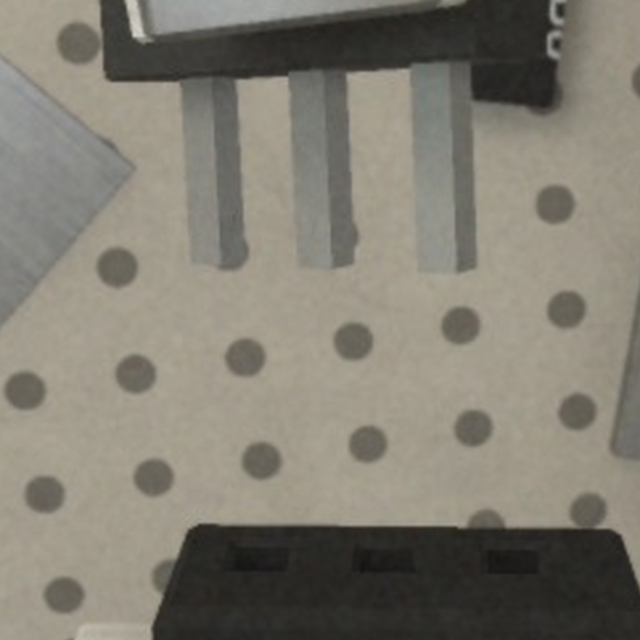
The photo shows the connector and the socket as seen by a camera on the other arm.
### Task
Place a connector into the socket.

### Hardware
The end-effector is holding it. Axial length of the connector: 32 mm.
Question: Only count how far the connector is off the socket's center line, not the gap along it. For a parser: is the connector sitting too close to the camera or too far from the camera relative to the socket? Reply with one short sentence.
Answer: It is too close to the camera.
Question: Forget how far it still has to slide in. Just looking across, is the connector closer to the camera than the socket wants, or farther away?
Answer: closer
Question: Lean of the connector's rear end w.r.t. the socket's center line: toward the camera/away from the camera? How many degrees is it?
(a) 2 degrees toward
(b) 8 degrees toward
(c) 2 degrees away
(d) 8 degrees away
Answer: d
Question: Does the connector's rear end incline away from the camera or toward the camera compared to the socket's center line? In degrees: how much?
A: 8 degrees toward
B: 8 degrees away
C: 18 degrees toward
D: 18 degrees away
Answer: B
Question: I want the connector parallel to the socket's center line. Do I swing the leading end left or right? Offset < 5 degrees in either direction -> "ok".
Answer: ok
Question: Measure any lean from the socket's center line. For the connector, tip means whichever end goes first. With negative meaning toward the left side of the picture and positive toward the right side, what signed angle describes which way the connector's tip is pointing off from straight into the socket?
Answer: +2°
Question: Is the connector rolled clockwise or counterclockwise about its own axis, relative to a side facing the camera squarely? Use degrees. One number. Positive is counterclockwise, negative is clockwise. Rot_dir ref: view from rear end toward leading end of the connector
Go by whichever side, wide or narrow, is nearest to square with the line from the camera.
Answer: -35
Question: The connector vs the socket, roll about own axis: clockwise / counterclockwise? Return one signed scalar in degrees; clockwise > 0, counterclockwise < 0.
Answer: 30
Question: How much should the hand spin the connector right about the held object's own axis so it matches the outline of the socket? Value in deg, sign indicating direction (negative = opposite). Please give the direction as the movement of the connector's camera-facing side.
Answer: 30
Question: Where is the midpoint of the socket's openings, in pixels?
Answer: x=387, y=555
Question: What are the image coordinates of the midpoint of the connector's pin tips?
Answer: x=326, y=266
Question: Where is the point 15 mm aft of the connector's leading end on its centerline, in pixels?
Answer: x=318, y=92
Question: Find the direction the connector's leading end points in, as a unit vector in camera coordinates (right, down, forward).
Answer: [0.04, 1.00, 0.09]
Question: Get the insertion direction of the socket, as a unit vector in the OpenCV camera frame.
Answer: [-0.01, 0.97, 0.23]
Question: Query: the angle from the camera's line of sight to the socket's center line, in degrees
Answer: 62
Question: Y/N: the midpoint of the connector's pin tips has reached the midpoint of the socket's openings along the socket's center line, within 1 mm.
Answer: No
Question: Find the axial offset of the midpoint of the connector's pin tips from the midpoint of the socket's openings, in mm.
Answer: 29.1
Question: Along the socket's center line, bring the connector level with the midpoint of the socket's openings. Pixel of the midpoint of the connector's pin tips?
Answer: x=328, y=570
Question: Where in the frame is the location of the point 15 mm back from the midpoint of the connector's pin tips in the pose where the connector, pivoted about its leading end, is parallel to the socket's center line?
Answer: x=325, y=93
